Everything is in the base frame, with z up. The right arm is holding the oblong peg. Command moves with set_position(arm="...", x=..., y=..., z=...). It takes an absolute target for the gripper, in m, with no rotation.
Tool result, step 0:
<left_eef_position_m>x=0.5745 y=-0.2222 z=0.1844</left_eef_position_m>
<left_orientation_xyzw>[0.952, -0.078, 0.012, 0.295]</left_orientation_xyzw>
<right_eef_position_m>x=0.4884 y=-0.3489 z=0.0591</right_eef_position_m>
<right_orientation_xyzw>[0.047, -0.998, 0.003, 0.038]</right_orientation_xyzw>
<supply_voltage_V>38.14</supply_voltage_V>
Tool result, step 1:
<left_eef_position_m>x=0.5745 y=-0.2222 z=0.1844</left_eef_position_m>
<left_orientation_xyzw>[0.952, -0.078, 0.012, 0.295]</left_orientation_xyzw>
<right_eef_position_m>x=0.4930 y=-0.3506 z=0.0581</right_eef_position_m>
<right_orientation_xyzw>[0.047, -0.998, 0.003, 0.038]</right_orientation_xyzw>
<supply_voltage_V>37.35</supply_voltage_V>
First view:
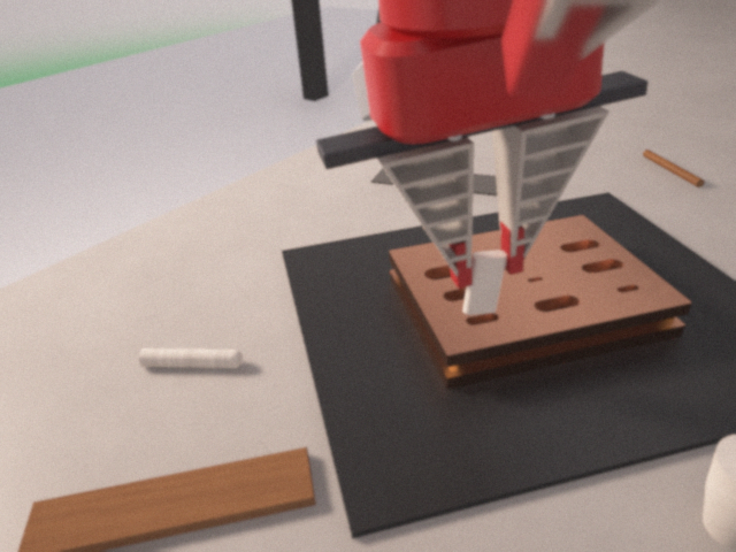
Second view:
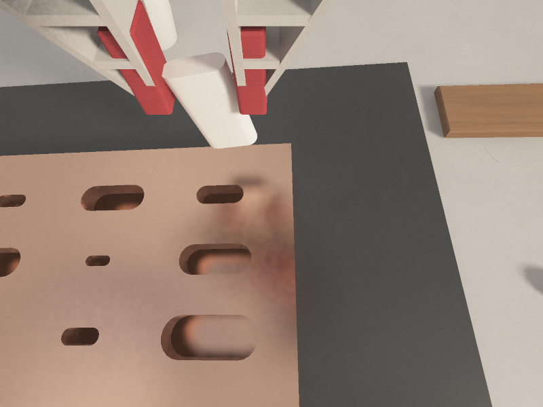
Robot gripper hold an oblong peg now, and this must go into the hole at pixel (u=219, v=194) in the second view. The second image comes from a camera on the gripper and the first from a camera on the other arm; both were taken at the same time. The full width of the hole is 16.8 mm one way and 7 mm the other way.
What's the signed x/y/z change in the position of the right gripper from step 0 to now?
x=0.0046 y=-0.0017 z=-0.0010
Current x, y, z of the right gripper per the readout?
x=0.4930 y=-0.3506 z=0.0581
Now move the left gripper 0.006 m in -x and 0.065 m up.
set_position(arm="left", x=0.5685, y=-0.2222, z=0.2494)
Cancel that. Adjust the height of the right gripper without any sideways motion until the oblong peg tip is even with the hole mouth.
set_position(arm="right", x=0.4930, y=-0.3506, z=0.0427)
